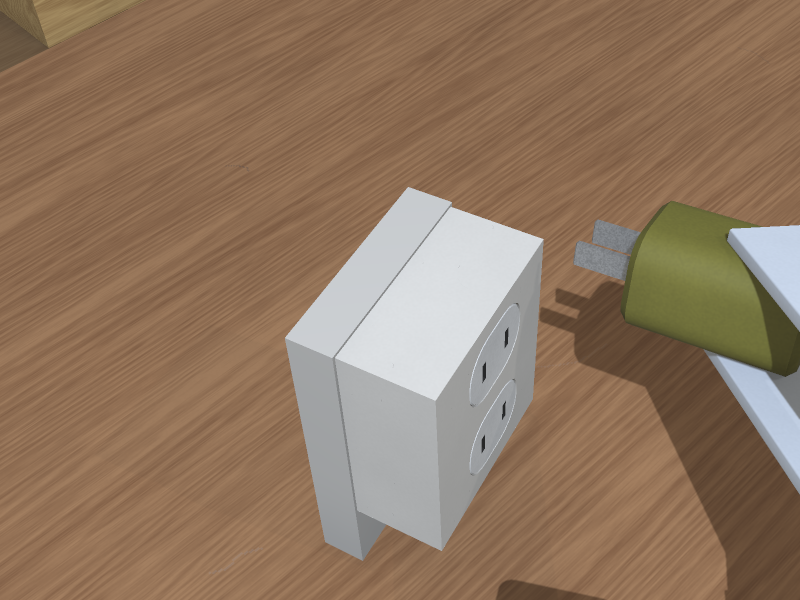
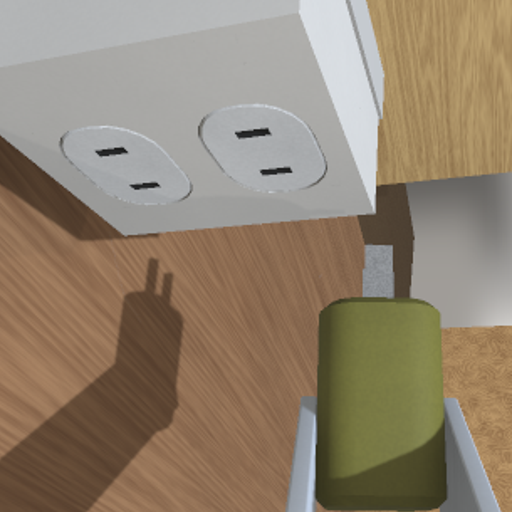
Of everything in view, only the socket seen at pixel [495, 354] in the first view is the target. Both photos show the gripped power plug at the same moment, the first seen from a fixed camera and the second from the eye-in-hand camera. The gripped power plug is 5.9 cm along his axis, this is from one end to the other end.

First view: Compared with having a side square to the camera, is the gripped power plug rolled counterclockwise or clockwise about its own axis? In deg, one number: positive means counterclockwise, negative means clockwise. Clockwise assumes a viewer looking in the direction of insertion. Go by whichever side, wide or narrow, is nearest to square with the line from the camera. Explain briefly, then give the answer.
Across its tip, its midline runs from [582, 251] to [586, 230]
Square to the camera, that would run from [580, 253] to [588, 229]
So it's rolled about 31° counterclockwise
Final answer: 31
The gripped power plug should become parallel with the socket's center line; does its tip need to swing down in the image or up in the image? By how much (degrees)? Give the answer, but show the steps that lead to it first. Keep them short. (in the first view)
Tip at [584, 241]
30 mm back along its center line: [699, 276]
If it were straight, that would be at [698, 280]
The difference has a component of 3.4 px up in the image
At about 4.1 px/mm, that's 3.4 / 4.1 = 0.8 mm
Its tail end leans asin(0.8 / 30) = 2° that way, so its tip points down in the image
Final answer: Up, 2 deg
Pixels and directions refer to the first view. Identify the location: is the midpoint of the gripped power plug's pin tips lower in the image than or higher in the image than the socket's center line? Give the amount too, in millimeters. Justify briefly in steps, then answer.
Tip at [584, 241], socket at [495, 354]
Gap along the axis ≈ 9.6 mm
Pushed straight in, it lands at [550, 229]
Its miss has a component of 136.7 px up in the image
Scale that way ≈ 3.91 px/mm
Offset = 136.7 / 3.91 = 35.0 mm
Final answer: Higher, 35.0 mm
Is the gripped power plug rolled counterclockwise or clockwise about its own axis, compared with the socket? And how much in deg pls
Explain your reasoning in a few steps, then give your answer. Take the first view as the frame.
Across its tip, its midline runs from [582, 251] to [586, 230]
Matched to the socket, that would run from [584, 250] to [585, 232]
So it's rolled about 15° clockwise
Final answer: Clockwise, 15 deg
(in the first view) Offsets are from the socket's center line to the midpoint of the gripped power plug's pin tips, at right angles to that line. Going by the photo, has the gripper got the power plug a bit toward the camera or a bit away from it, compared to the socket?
A bit away from the camera, 6.7 mm.
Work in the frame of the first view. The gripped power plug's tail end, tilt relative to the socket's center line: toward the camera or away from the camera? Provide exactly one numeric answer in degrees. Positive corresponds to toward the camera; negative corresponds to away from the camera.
2
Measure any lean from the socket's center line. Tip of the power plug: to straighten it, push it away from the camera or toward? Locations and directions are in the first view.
Toward
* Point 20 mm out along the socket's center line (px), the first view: [568, 383]
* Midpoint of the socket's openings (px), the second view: [265, 153]
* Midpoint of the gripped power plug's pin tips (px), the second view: [376, 257]
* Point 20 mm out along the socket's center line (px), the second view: [256, 242]
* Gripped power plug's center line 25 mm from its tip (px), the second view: [377, 357]
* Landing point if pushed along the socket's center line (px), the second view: [378, 222]
